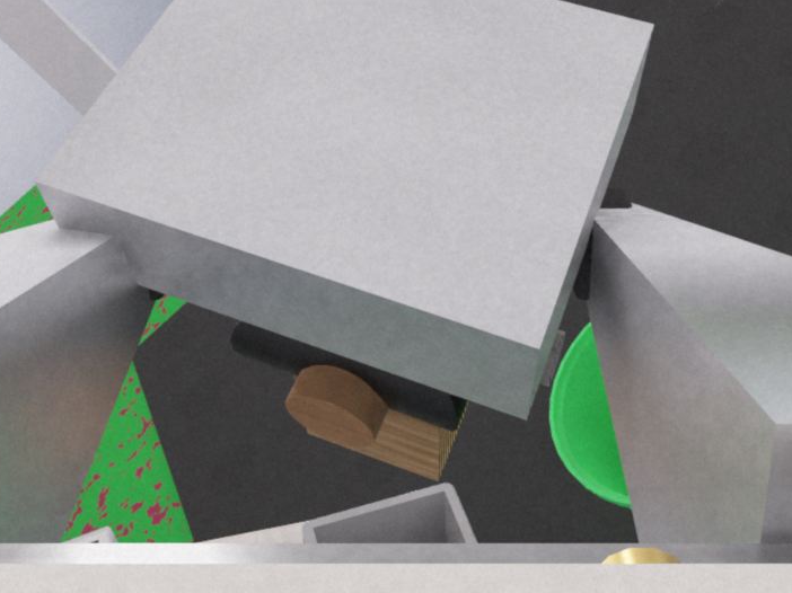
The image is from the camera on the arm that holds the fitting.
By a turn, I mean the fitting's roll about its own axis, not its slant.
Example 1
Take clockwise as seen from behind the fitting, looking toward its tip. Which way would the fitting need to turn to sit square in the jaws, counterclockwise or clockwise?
counterclockwise
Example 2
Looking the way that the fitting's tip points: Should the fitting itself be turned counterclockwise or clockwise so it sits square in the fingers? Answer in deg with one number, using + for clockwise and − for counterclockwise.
-20.8
